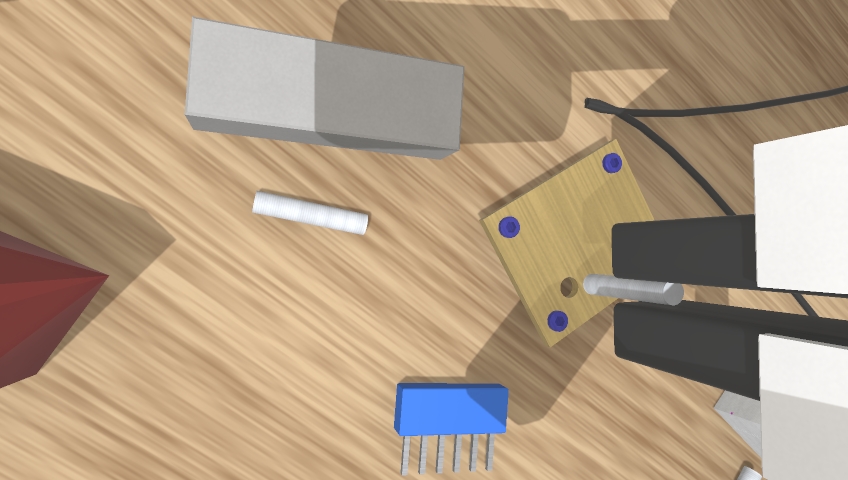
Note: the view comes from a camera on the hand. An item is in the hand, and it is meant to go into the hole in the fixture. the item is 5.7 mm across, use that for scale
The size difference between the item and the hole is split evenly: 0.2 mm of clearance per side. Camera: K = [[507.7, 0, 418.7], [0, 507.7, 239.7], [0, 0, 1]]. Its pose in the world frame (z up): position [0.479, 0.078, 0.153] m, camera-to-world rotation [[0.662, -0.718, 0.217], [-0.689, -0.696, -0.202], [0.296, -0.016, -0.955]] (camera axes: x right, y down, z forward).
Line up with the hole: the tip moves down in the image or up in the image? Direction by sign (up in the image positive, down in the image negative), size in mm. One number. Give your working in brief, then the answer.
Tip at (592, 284), hole at (569, 287)
Gap along the axis ≈ 7.8 mm
Pushed straight in, it lands at (575, 282)
Its miss has a component of 5.8 px up in the image
Scale that way ≈ 3.47 px/mm
Offset = 5.8 / 3.47 = 1.7 mm
So: -1.7
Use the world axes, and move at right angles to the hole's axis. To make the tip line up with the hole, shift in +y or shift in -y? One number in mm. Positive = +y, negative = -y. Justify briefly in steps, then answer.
Move down in the image ≈ 1.7 mm, along [-0.80, -0.60, 0.00]
Move away from the camera ≈ -1.8 mm, along [0.60, -0.80, 0.00]
y: 1.7 × -0.6 + -1.8 × -0.8 = 0.4 mm
So: 0.4
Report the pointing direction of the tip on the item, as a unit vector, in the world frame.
[0.00, 0.00, -1.00]
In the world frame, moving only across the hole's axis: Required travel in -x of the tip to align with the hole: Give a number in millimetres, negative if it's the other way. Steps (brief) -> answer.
Move down in the image ≈ 1.7 mm, along [-0.80, -0.60, 0.00]
Move away from the camera ≈ -1.8 mm, along [0.60, -0.80, 0.00]
x: 1.7 × -0.8 + -1.8 × 0.6 = -2.4 mm
So: 2.4
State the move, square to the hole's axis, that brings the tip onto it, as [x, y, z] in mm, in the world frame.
[-2.4, 0.4, 0.0]
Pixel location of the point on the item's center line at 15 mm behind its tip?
(629, 288)
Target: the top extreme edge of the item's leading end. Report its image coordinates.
(593, 273)
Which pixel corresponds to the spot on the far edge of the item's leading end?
(600, 285)
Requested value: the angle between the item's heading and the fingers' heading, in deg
0
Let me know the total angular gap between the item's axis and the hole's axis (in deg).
0
